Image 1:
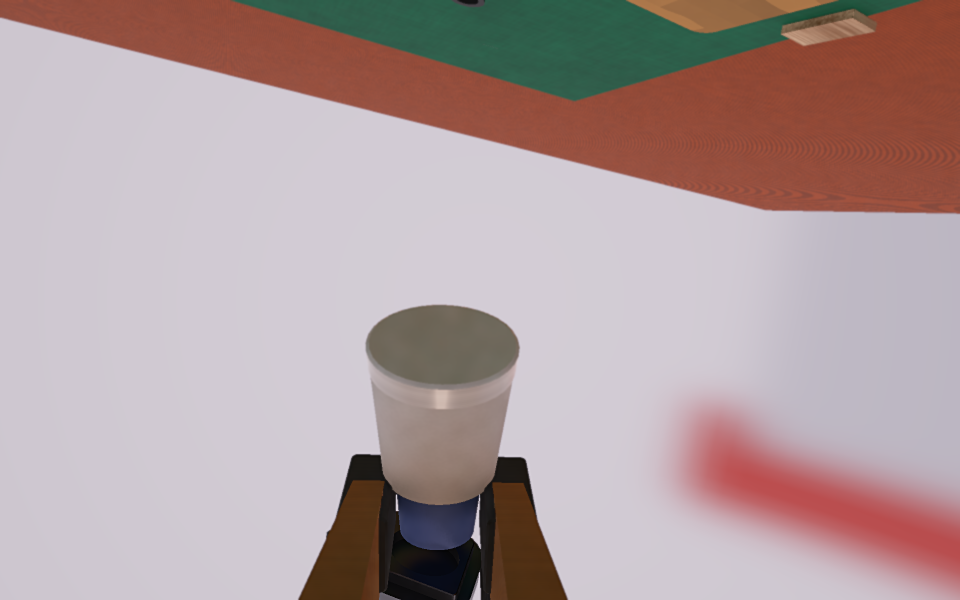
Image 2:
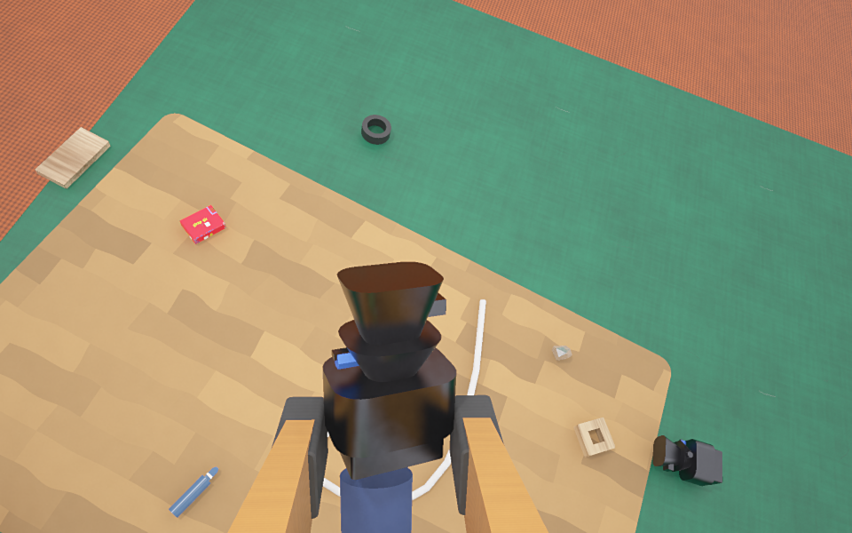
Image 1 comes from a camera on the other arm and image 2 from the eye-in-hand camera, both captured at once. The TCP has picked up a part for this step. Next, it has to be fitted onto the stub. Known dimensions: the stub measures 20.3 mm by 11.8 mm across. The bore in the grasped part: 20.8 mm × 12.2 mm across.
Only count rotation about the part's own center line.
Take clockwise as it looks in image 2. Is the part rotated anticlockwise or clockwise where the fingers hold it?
Anticlockwise

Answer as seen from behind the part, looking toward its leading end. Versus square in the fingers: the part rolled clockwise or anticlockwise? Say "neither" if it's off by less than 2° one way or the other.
Anticlockwise

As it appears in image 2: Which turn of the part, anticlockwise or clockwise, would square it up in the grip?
Clockwise
